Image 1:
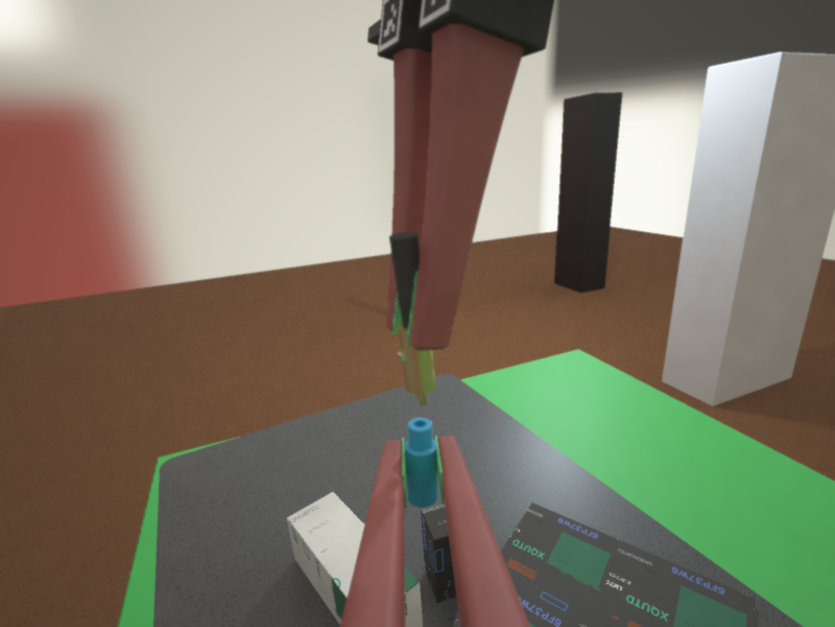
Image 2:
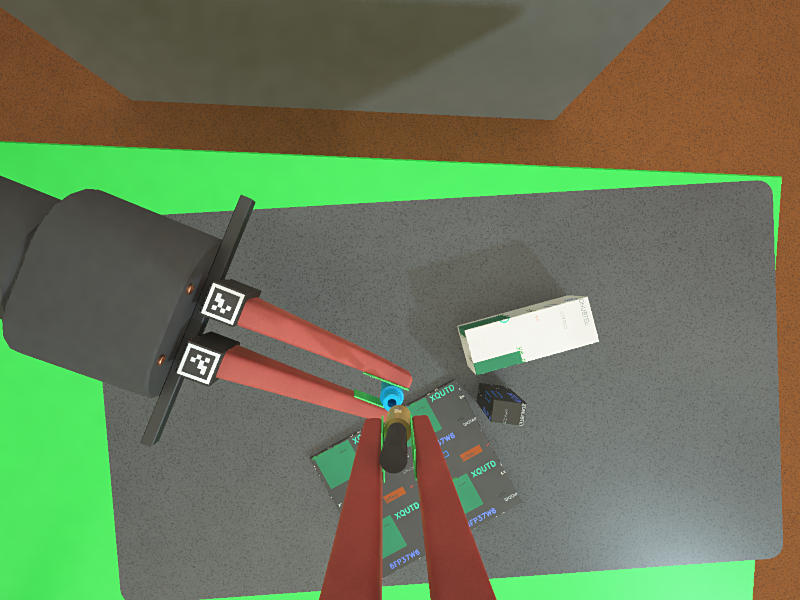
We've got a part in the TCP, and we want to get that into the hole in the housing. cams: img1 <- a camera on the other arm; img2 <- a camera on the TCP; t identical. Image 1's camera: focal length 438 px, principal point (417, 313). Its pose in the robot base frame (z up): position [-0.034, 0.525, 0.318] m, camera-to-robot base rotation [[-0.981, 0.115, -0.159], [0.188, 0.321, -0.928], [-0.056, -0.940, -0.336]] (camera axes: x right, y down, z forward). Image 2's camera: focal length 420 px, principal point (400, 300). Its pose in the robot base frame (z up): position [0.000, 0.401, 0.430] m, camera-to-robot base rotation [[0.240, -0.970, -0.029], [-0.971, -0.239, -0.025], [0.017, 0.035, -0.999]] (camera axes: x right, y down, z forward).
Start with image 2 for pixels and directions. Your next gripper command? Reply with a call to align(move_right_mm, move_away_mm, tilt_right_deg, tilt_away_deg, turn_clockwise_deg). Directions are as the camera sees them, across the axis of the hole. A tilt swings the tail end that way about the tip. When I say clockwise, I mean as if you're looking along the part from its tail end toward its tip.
align(-3.4, -3.0, 3, 6, 0)
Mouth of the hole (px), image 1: (420, 423)
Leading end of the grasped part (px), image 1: (422, 403)
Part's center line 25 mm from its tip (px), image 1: (415, 344)
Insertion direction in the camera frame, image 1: [0.03, 0.95, 0.32]
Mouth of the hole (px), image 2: (391, 403)
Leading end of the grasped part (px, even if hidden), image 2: (399, 413)
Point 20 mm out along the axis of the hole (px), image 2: (392, 417)
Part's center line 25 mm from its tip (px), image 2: (397, 427)
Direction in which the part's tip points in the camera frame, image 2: [0.03, 0.03, 1.00]
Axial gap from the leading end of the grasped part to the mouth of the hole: 6.0 mm
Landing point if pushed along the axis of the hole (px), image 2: (399, 408)
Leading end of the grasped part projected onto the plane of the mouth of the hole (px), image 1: (422, 417)
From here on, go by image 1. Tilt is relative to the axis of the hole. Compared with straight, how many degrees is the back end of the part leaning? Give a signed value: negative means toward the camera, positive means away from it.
-5°
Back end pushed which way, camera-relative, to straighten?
Away from the camera.
